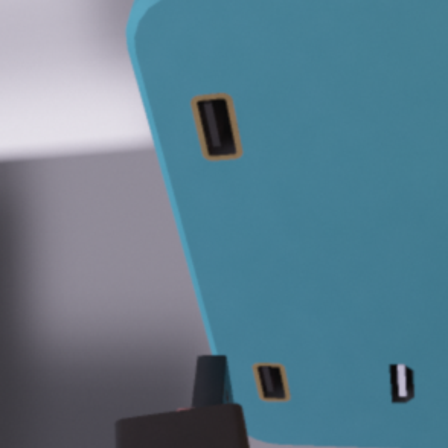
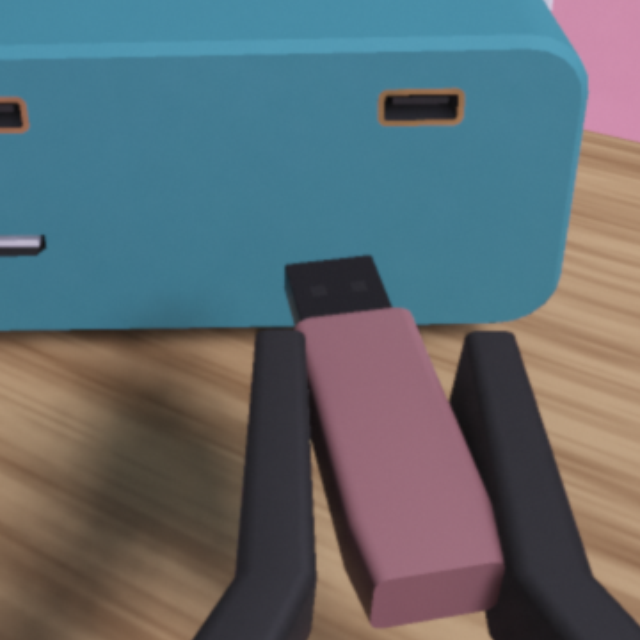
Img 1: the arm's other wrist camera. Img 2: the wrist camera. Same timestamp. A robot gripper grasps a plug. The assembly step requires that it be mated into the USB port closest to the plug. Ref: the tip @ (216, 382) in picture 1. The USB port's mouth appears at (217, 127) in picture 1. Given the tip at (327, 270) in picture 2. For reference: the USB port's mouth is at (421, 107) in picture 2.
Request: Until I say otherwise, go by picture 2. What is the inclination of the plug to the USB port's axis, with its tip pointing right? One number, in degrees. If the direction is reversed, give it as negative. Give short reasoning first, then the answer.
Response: Tip at (327, 270)
30 mm back along its center line: (392, 463)
If it were straight, that would be at (345, 457)
The difference has a component of 44.0 px right
At about 9.27 px/mm, that's 44.0 / 9.27 = 4.7 mm
Its tail end leans asin(4.7 / 30) = 9° that way, so its tip points left
=> -9
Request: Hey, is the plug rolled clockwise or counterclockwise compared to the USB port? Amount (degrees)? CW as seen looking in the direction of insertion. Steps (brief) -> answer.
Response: Across its tip, its midline runs from (283, 275) to (370, 265)
Matched to the USB port, that would run from (283, 276) to (370, 264)
So it's rolled about 2° clockwise
=> Clockwise, 2 degrees
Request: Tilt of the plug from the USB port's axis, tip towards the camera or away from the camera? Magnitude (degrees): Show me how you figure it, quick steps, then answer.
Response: If it were straight, the plug would be seen about 41° from end-on
It's seen about 46° from end-on
Its tail end leans 46 - 41 = 5° away from the camera, so its tip points towards the camera
=> Towards, 5 degrees
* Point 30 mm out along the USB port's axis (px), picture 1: (199, 248)
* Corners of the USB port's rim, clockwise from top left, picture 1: (196, 100), (225, 97), (237, 154), (208, 156)
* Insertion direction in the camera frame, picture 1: [0.21, -0.66, 0.72]
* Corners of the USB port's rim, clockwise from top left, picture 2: (384, 94), (459, 93), (457, 119), (383, 121)
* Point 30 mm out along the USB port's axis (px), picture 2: (452, 214)
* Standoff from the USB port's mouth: 41.1 mm
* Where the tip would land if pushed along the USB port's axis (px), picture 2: (311, 111)
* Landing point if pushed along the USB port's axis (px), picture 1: (235, 204)
